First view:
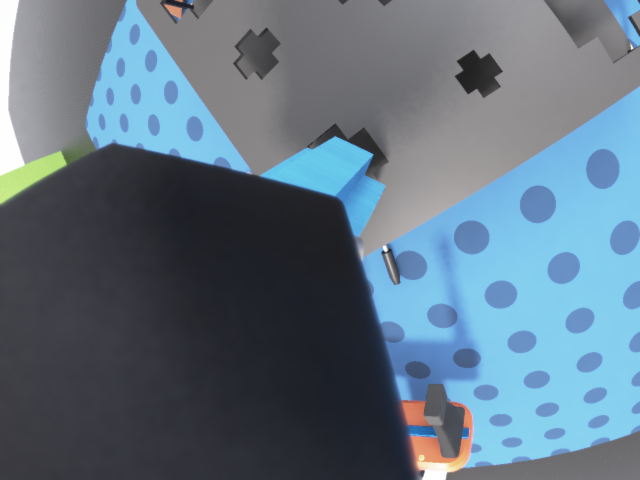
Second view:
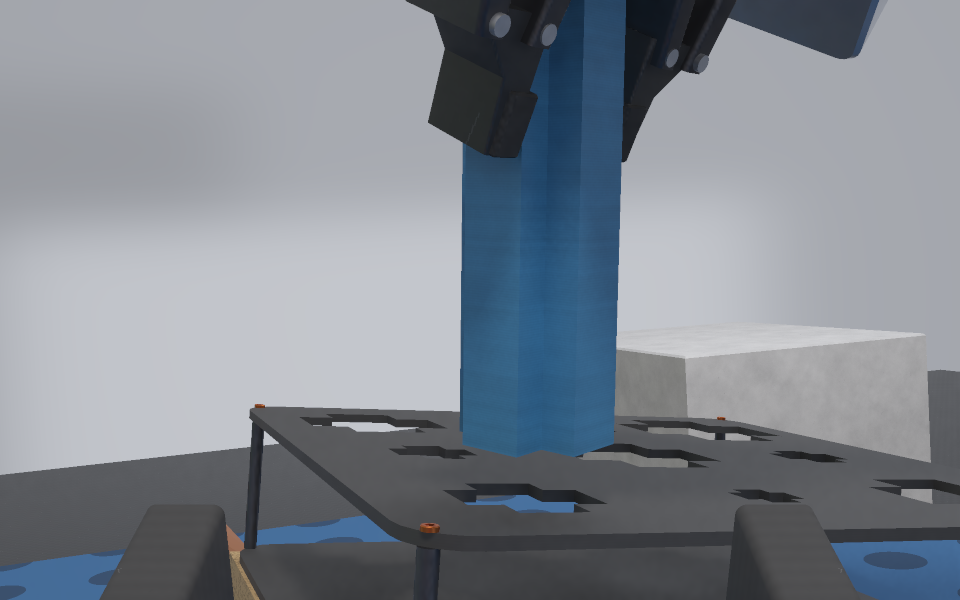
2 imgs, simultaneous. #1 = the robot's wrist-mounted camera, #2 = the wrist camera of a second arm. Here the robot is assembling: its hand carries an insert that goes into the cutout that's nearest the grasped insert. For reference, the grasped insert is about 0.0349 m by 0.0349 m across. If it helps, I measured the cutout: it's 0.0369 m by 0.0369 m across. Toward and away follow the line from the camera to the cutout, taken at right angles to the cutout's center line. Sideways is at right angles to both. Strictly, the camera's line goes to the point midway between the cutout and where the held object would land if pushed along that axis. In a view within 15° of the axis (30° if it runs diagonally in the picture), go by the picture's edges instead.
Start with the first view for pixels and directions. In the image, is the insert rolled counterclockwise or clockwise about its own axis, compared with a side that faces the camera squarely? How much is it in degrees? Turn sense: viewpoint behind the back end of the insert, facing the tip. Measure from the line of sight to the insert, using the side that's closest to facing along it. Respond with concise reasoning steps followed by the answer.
Across its tip, its midline runs from [301, 164] to [377, 202]
Square to the camera, that would run from [308, 153] to [369, 213]
So it's rolled about 20° counterclockwise
=> counterclockwise, 20 deg

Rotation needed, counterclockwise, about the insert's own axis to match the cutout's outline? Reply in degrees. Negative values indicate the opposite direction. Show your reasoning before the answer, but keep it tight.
Across its tip, its midline runs from [301, 164] to [377, 202]
Matched to the cutout, that would run from [312, 149] to [364, 216]
So it's rolled about 29° counterclockwise
=> -29

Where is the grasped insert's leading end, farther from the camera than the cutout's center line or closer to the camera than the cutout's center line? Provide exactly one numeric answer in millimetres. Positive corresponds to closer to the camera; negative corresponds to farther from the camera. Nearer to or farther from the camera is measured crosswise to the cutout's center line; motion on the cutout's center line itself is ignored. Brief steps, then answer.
The first view: tip at [339, 182], cutout at [344, 167]
The second view: tip at [535, 437], cutout at [524, 496]
Let g be the gap along the axis, d the offset away from the first view's camera, and s the offset downward in the first view
s ≈ 4.4 mm
In the first view it looks 4.8 mm out along the axis: 0.34 g + 0.94 d - 0.04 s = 4.8
In the second view it looks 14.5 mm out along the axis: 0.98 g - 0.06 d - 0.17 s = 14.5
Solving: g = 15.5 mm, d = -0.3 mm
=> 0.3

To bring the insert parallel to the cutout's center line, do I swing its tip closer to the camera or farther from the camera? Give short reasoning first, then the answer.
If it were straight, the insert would be seen about 22° from end-on
It's seen about 28° from end-on
Its back end leans 28 - 22 = 6° farther from the camera, so its tip points closer to the camera
=> farther
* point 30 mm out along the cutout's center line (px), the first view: [319, 180]
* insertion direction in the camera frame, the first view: [0.37, -0.37, 0.85]
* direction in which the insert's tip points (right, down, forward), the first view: [0.38, -0.49, 0.79]
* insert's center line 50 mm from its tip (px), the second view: [538, 232]
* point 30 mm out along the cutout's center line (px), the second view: [532, 376]
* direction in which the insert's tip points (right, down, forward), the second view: [-0.01, 0.99, 0.12]
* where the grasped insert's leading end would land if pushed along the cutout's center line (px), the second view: [530, 500]
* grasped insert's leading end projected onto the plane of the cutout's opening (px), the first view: [349, 176]

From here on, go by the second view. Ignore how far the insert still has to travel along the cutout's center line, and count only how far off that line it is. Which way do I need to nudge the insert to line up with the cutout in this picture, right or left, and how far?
Left, 1.6 mm

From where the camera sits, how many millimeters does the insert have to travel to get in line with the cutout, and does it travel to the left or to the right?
1.6 mm, to the left
